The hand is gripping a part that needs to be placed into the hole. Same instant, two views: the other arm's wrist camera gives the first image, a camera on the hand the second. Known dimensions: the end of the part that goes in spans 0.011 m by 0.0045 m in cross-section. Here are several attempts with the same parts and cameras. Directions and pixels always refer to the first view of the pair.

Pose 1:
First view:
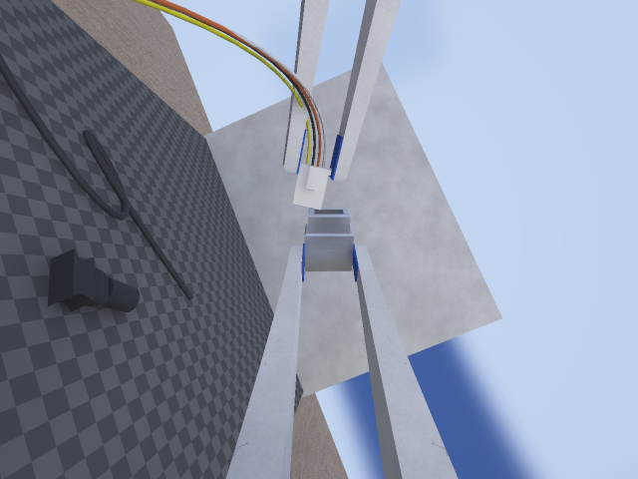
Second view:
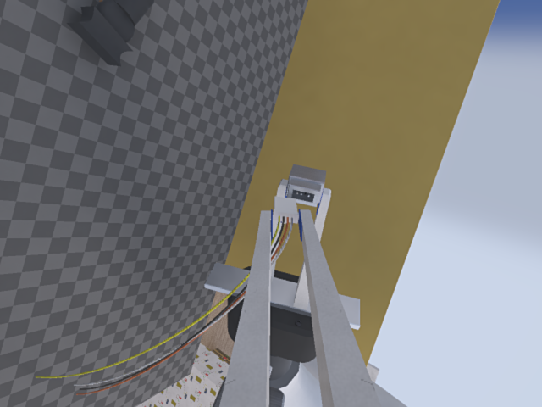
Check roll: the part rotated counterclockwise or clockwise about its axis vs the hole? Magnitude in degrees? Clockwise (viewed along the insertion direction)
clockwise, 1 deg
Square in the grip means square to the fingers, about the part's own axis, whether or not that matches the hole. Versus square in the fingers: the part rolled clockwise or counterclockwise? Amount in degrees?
clockwise, 10 deg
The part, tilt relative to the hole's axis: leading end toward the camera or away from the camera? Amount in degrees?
toward, 2 deg
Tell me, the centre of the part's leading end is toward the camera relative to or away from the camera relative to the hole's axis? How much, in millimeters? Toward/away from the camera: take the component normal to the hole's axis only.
toward, 3 mm
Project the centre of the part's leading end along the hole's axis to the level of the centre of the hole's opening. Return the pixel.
(307, 214)

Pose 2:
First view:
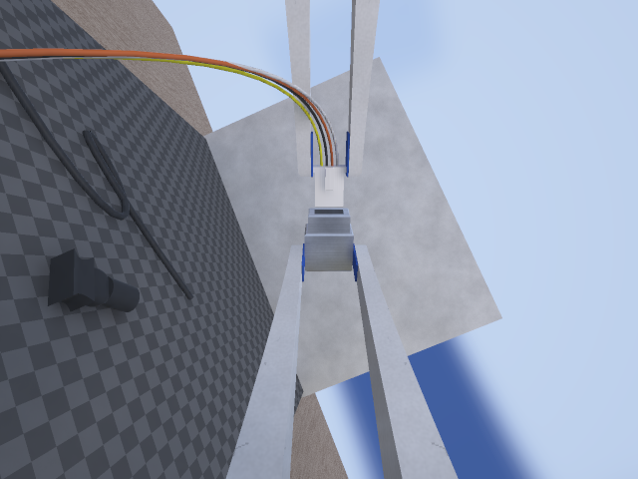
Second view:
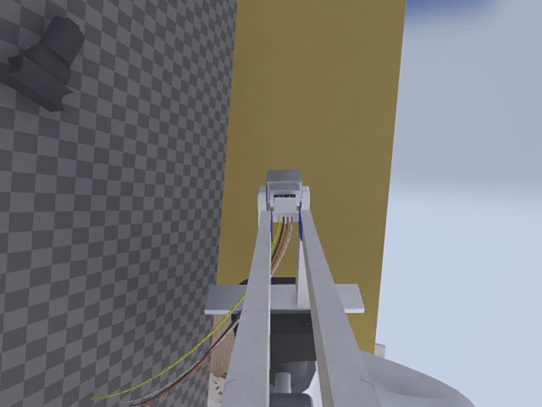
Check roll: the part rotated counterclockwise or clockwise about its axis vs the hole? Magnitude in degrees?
0 deg
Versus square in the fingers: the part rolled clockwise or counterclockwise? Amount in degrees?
0 deg
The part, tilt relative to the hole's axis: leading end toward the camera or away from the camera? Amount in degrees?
0 deg
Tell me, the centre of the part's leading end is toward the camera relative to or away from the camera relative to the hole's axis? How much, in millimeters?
0 mm
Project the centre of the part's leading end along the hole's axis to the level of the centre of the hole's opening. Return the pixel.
(328, 211)

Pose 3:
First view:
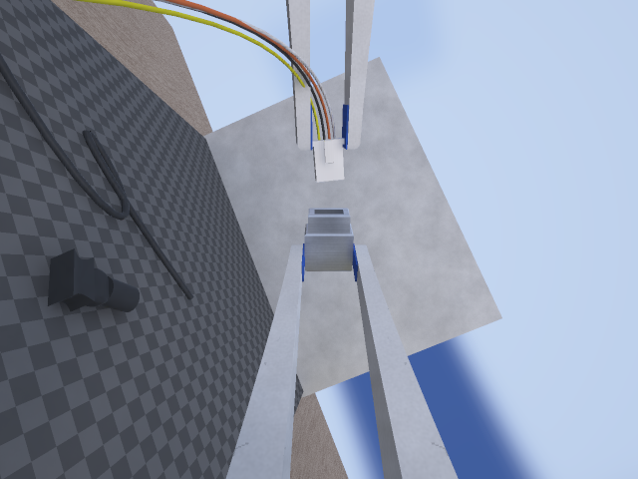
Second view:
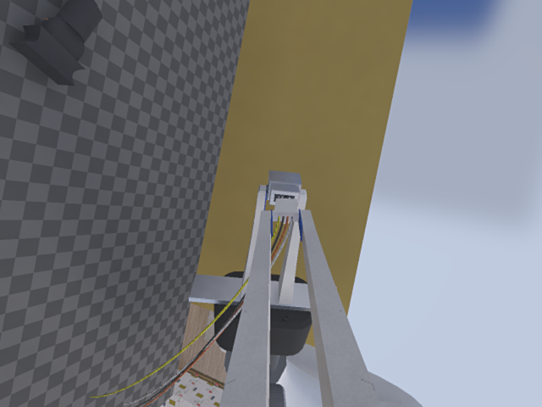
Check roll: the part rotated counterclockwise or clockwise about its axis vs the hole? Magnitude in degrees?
counterclockwise, 8 deg
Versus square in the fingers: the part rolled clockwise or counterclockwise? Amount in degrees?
0 deg
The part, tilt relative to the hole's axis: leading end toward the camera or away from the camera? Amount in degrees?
toward, 3 deg
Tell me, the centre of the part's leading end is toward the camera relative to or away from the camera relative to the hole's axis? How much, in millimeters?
away, 5 mm
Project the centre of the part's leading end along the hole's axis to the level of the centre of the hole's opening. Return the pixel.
(329, 208)

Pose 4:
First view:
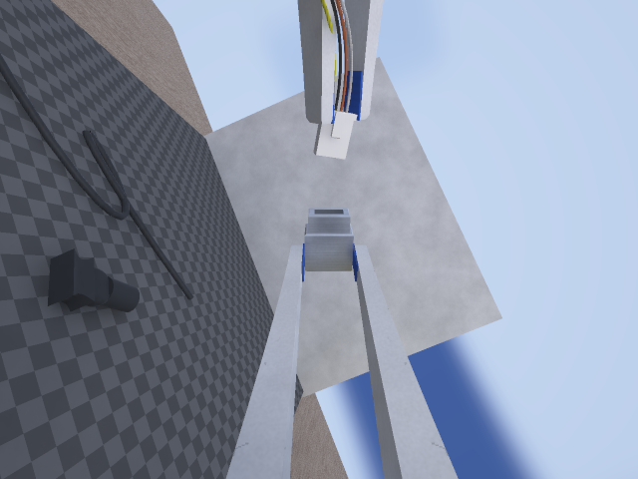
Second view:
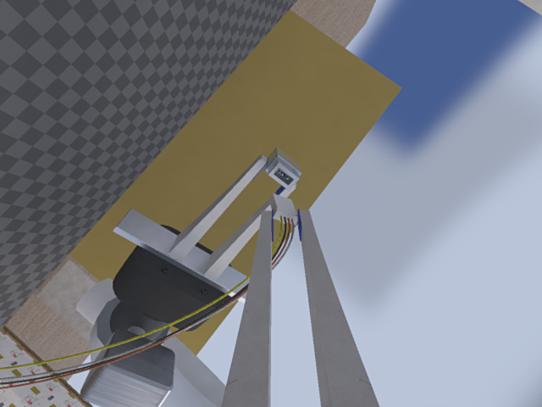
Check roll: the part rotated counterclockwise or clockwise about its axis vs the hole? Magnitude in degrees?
counterclockwise, 14 deg
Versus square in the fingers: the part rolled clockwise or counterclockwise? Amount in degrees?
clockwise, 28 deg
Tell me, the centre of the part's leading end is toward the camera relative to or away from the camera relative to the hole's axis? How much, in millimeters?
toward, 5 mm
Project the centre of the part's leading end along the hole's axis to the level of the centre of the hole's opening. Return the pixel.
(328, 215)

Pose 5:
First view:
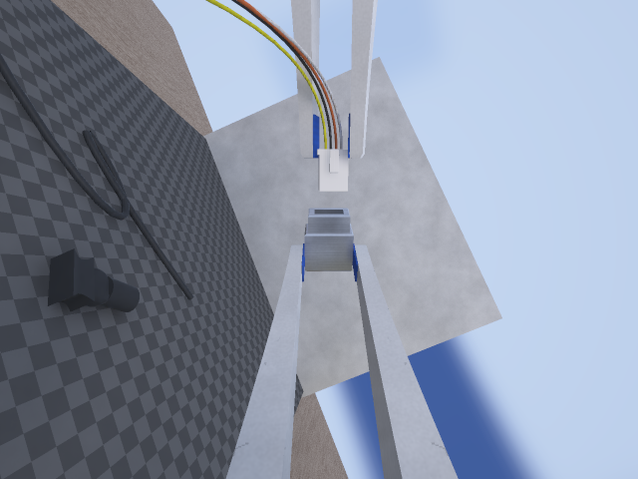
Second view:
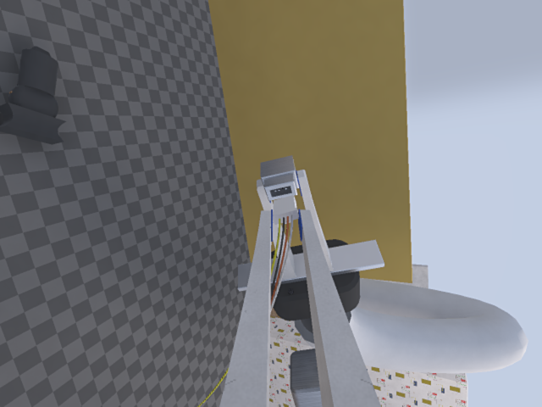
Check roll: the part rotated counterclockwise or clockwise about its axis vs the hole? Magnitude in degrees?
counterclockwise, 4 deg
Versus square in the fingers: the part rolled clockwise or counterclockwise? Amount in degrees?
counterclockwise, 17 deg
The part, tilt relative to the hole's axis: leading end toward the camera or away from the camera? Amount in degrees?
toward, 11 deg
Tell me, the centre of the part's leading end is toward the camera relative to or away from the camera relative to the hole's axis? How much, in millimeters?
0 mm
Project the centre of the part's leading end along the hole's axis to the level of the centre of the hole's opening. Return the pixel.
(332, 211)

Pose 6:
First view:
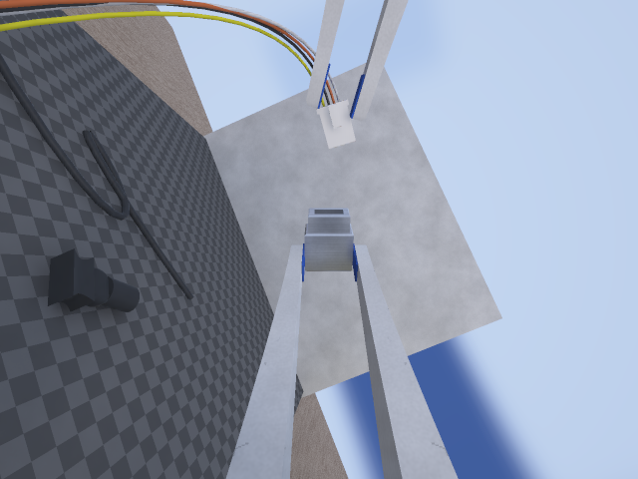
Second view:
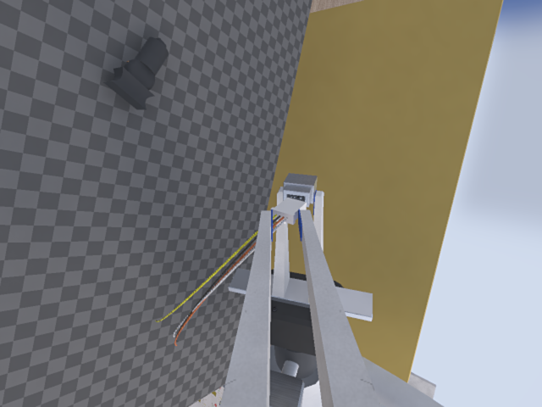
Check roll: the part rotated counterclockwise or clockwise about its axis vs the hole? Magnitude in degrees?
counterclockwise, 1 deg
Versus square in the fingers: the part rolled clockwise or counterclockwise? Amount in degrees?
clockwise, 1 deg
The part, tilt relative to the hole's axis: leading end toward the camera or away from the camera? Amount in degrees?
0 deg
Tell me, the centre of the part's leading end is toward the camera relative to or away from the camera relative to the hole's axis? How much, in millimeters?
away, 11 mm
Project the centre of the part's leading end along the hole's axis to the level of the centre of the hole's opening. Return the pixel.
(340, 203)
